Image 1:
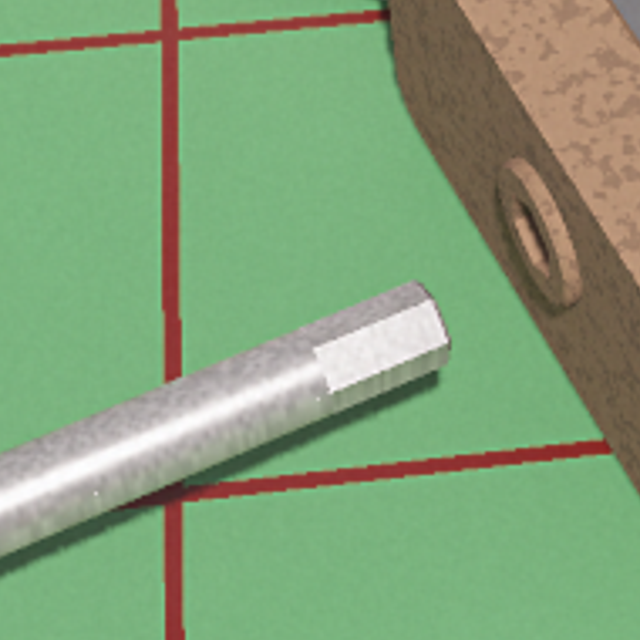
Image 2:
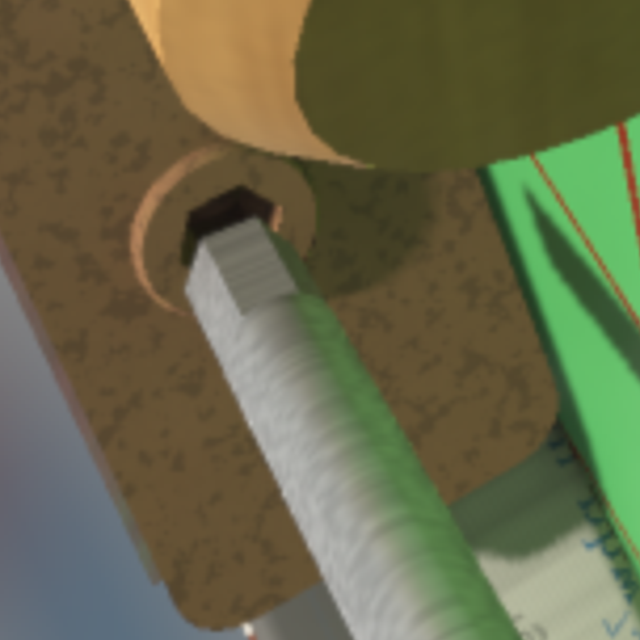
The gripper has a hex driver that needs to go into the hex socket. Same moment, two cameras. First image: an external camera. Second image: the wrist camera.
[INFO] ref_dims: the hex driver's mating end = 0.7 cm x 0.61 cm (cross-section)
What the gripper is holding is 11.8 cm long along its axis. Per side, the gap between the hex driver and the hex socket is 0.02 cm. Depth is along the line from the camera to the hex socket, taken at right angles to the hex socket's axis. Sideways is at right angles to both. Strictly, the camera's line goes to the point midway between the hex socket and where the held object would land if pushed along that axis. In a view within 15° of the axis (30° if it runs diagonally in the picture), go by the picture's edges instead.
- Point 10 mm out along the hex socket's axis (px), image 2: (272, 308)
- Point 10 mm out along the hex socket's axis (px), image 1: (415, 286)

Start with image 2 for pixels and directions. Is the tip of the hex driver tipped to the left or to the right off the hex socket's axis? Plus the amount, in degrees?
Right, 1°

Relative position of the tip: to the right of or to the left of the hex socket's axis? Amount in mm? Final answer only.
0 mm

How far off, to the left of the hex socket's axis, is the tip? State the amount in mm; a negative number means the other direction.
0
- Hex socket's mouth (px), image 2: (230, 234)
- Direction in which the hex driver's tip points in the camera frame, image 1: [0.86, -0.33, 0.40]
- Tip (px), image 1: (436, 320)
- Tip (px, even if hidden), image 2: (238, 264)
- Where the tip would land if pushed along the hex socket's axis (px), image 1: (554, 267)
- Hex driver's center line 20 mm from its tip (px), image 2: (331, 439)
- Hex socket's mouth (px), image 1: (531, 236)
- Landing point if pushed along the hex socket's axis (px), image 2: (197, 191)

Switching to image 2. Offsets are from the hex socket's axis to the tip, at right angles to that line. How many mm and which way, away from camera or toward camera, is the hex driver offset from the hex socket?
4 mm toward the camera.

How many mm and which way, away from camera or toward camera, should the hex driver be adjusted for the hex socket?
4 mm away from the camera.

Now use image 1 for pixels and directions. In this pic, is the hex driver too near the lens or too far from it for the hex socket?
Too near

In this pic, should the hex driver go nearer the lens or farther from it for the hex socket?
Farther

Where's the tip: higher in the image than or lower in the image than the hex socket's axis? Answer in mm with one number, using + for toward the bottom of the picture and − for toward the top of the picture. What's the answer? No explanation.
3
